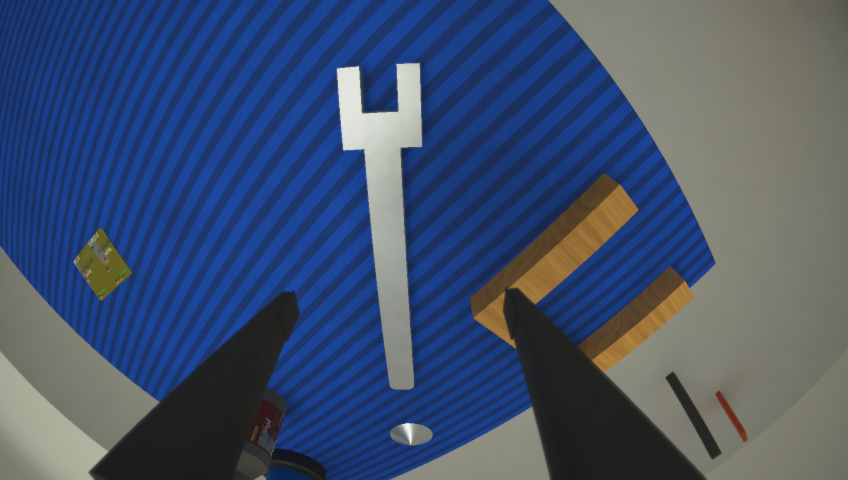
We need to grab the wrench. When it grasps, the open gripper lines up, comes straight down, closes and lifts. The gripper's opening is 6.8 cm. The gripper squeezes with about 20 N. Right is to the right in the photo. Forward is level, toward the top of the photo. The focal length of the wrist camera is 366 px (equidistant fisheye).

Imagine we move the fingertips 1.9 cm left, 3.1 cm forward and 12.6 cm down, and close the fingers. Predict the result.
It swings in the fingers, since they grip too far from its center of mass.

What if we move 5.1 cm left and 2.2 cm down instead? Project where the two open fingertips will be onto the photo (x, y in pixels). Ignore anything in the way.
(204, 264) and (356, 264)

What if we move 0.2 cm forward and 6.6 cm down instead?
(337, 218) and (477, 215)

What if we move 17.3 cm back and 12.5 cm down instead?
(375, 376) and (453, 375)

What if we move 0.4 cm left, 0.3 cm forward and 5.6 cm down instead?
(324, 224) and (472, 220)

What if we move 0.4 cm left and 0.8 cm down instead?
(293, 288) and (488, 286)

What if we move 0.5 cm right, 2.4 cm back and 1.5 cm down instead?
(331, 329) and (503, 326)

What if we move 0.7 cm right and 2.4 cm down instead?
(331, 265) and (509, 261)

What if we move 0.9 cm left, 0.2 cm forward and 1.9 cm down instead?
(287, 267) and (469, 264)
